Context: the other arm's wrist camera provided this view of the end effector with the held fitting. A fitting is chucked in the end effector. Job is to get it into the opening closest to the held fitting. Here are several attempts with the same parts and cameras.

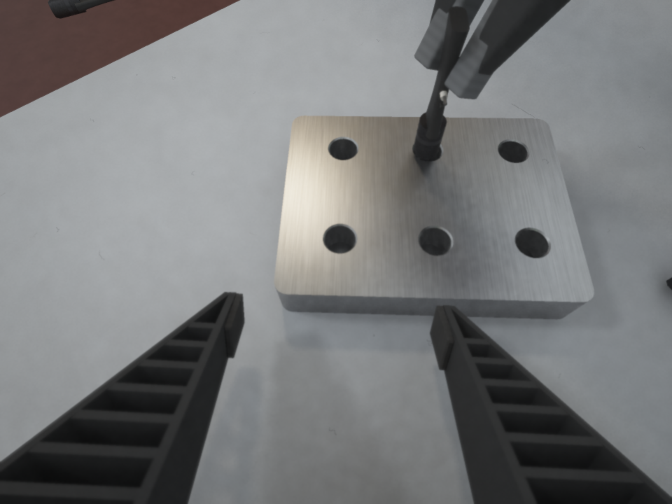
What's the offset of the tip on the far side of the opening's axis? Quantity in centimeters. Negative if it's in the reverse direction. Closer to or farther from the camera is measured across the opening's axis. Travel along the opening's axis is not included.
-0.22

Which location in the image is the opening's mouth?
(427, 149)

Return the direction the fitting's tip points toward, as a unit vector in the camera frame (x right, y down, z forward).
[0.01, 0.48, 0.88]

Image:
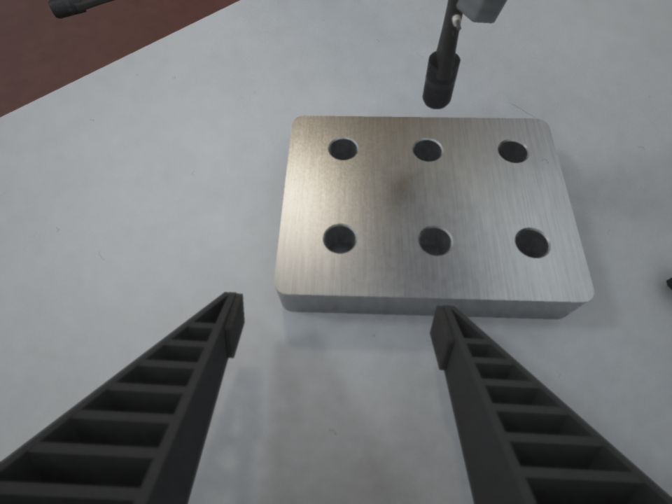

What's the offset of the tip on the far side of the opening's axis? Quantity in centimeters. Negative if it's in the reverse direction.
0.03

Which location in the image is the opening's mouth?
(427, 149)

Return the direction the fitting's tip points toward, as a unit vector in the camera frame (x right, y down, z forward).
[0.04, 0.50, 0.87]

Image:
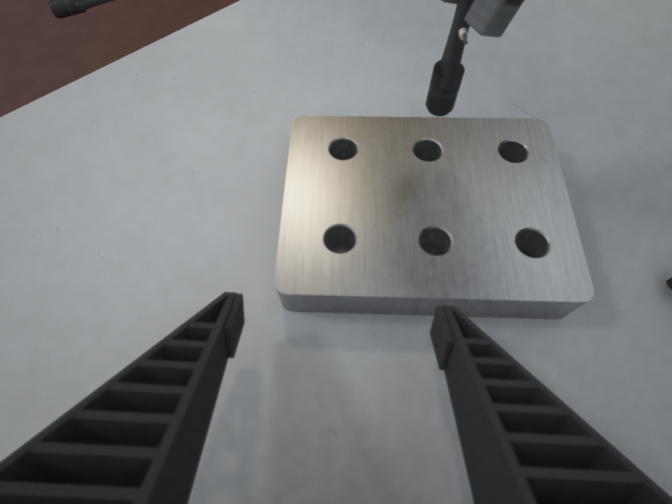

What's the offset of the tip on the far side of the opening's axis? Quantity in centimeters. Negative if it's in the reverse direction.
0.00

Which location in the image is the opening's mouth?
(427, 149)

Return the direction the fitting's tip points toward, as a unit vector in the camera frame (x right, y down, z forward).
[0.02, 0.46, 0.89]

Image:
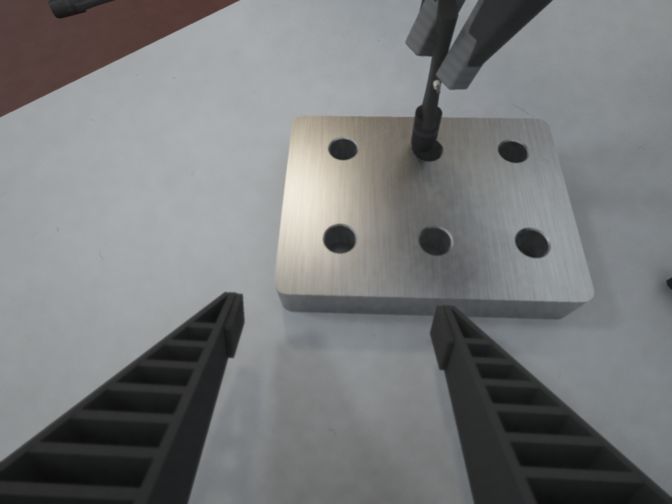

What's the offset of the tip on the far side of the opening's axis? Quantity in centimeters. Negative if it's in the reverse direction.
0.14

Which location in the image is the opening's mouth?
(427, 149)

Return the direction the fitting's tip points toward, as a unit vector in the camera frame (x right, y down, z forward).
[0.04, 0.52, 0.85]

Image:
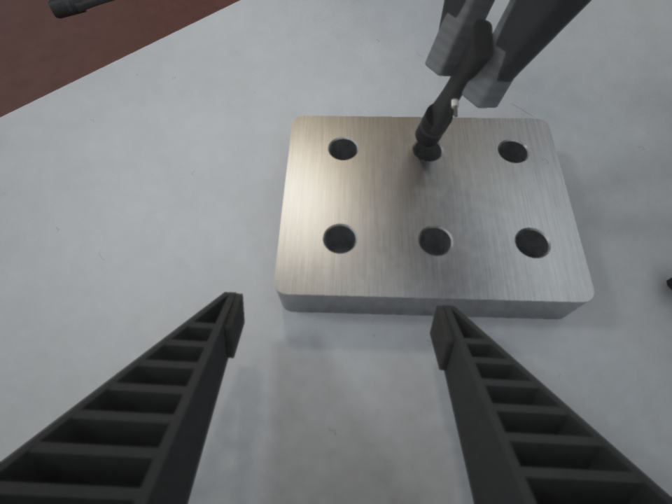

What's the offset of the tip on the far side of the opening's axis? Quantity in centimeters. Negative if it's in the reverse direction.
0.16

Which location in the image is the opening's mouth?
(427, 149)

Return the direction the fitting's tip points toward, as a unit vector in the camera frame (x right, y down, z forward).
[-0.07, 0.21, 0.98]

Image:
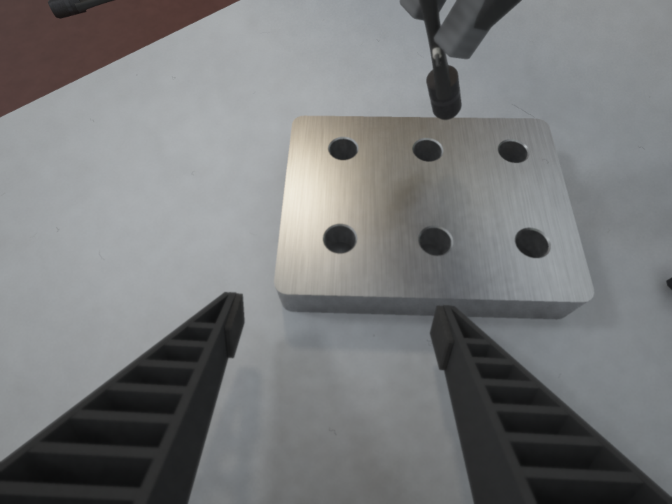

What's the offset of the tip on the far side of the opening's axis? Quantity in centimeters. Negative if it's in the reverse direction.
-0.09

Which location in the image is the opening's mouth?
(427, 149)

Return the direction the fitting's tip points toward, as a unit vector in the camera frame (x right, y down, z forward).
[0.34, 0.33, 0.88]

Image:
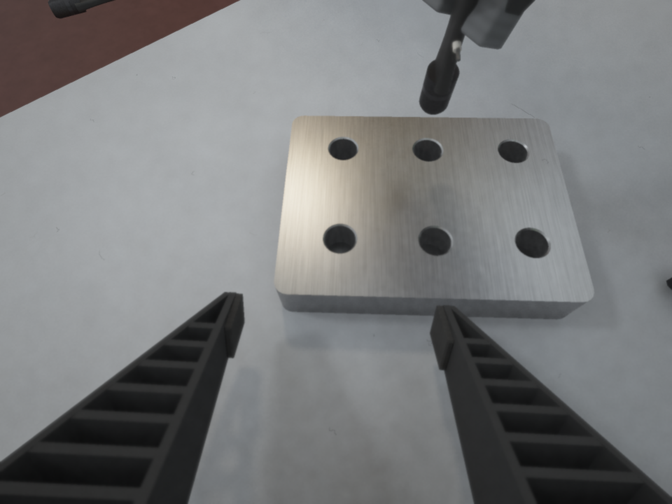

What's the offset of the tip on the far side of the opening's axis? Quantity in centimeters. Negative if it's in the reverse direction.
-0.34

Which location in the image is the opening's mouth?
(427, 149)

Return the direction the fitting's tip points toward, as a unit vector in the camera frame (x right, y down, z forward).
[0.03, 0.28, 0.96]

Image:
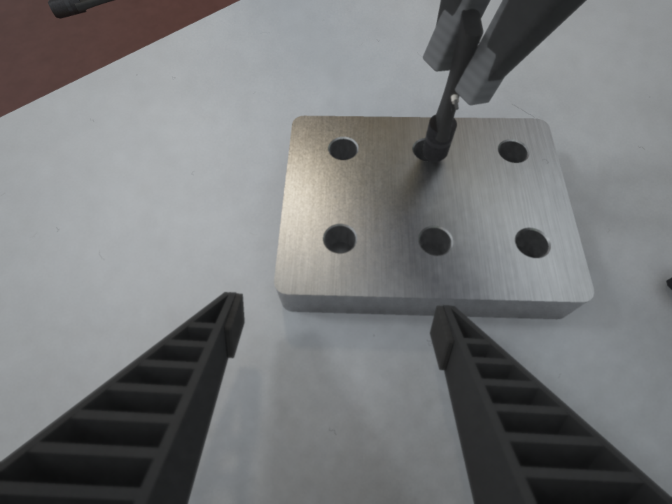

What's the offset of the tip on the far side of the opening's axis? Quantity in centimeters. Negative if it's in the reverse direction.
-0.35

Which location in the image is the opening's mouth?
(427, 149)

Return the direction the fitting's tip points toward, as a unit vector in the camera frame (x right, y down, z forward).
[0.02, 0.46, 0.89]
